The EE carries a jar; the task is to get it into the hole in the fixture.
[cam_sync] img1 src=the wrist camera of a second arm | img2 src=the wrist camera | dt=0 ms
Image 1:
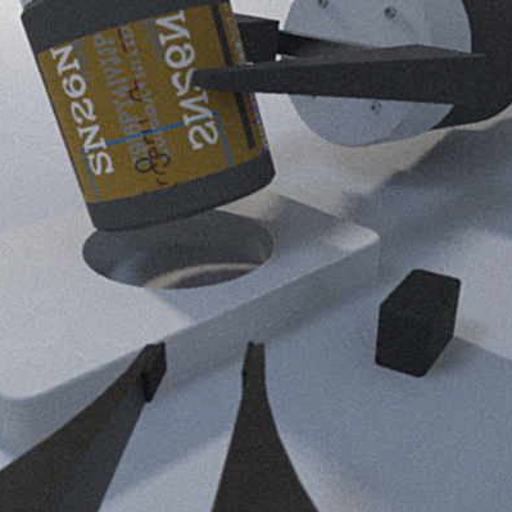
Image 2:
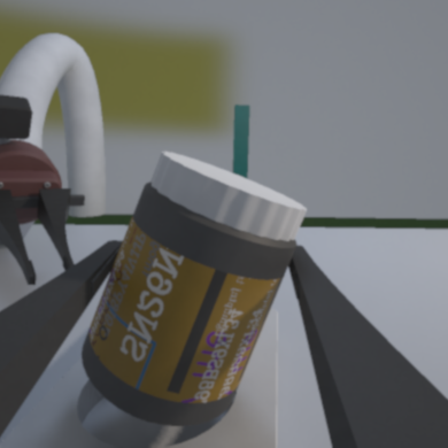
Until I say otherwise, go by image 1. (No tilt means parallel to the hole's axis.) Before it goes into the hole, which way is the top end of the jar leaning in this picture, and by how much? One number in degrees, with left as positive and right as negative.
14°
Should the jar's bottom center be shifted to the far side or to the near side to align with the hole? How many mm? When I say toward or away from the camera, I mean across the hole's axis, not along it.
near side, 4.5 mm
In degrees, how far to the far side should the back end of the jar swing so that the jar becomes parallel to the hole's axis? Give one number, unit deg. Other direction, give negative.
-15
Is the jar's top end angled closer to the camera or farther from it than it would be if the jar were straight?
It's angled farther from the camera.
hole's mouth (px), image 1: [179, 244]
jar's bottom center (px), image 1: [186, 203]
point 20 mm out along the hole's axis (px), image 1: [175, 188]
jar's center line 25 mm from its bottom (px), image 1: [163, 129]
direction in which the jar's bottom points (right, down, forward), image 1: [0.26, 0.91, 0.32]
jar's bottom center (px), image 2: [160, 365]
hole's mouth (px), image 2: [160, 386]
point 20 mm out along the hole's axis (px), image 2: [161, 341]
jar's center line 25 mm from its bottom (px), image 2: [183, 309]
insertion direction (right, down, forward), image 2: [-0.03, 1.00, 0.07]
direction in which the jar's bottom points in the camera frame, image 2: [-0.37, 0.93, 0.05]
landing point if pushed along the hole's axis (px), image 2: [160, 395]
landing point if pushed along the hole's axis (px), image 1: [188, 238]
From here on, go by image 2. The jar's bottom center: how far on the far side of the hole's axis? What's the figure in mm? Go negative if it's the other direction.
-5.5
